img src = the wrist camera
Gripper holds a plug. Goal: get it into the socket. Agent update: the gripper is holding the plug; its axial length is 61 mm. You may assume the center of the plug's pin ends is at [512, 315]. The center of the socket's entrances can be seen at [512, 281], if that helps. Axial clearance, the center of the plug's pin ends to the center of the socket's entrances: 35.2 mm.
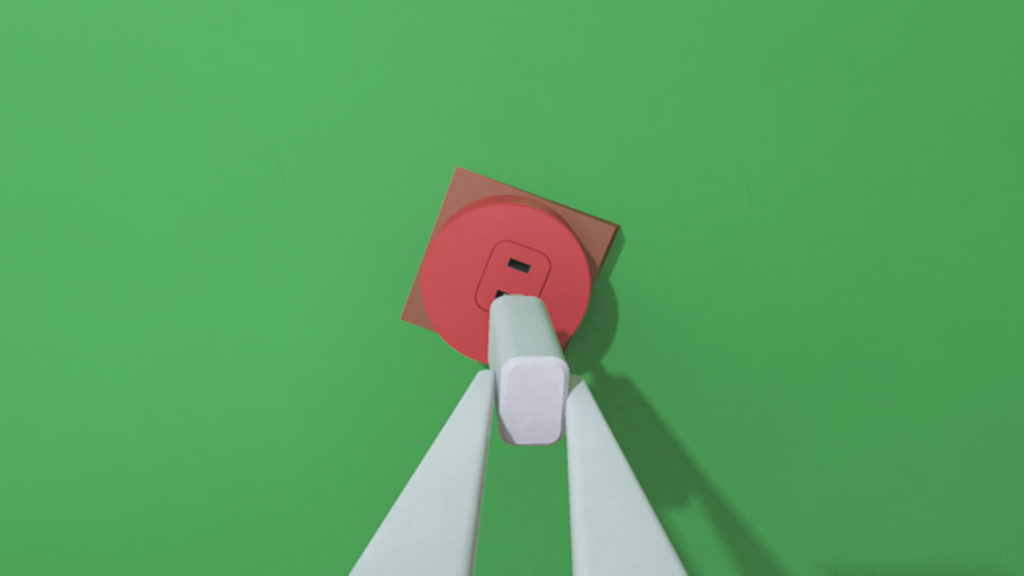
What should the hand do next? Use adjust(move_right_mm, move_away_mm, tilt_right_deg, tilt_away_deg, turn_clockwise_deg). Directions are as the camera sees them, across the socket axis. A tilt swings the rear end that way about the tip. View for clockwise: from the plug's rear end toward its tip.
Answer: adjust(0.5, -1.2, -5, -3, 19)
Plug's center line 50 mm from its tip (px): [529, 384]
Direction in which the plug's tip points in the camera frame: [-0.09, -0.32, 0.94]
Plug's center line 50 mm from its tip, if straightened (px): [513, 374]
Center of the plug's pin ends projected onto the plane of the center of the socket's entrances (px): [511, 285]
